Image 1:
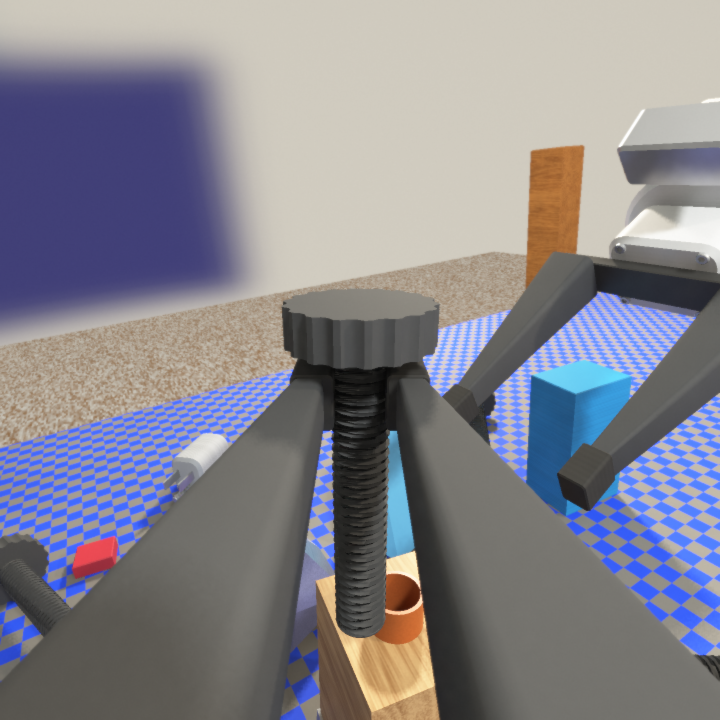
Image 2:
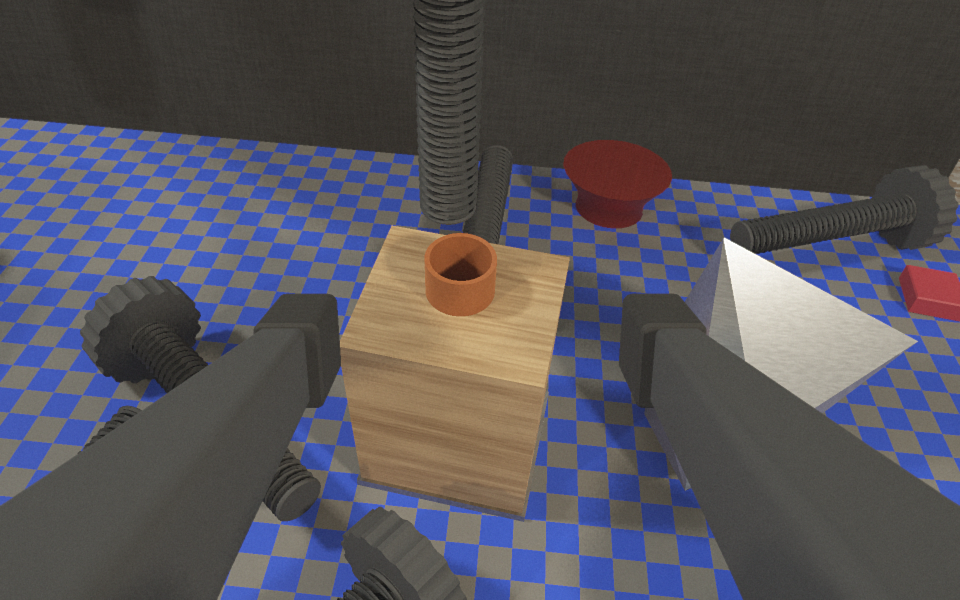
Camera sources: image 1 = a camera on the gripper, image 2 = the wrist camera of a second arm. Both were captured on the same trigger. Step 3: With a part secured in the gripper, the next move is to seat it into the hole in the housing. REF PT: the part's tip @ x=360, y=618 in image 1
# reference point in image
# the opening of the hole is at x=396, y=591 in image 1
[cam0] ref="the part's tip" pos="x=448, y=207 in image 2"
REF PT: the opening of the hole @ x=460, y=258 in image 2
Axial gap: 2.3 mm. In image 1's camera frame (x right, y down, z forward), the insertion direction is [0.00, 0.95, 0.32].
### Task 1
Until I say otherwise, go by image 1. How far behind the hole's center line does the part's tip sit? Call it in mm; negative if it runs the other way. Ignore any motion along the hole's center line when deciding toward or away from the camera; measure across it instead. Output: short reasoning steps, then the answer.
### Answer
Image 1: tip at x=360, y=618, hole at x=396, y=591
Image 2: tip at x=448, y=207, hole at x=460, y=258
Let g be the gap along the axis, d the offset away from image 1's camera, and s the offset to the right in image 1
s ≈ -11.5 mm
In image 1 it looks -8.2 mm out along the axis: 0.72 g + 0.7 d + 0.03 s = -8.2
In image 2 it looks 14.0 mm out along the axis: 0.71 g - 0.43 d - 0.56 s = 14.0
Solving: g = 2.4 mm, d = -13.7 mm
Answer: -13.7

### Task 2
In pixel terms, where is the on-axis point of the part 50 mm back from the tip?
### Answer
x=360, y=478

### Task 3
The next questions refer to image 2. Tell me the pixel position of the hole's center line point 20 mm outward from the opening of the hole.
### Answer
x=462, y=199

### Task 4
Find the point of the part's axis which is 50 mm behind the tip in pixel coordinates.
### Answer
x=448, y=38

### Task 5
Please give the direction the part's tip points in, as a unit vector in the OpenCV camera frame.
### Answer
[-0.04, 0.66, 0.75]

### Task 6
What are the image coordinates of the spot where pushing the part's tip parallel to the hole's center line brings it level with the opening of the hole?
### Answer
x=448, y=213

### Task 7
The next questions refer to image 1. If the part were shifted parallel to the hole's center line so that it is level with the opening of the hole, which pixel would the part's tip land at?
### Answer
x=360, y=623

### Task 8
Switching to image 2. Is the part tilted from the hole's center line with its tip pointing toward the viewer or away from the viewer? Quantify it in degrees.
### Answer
0°

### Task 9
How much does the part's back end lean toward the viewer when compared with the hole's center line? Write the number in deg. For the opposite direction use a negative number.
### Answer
0
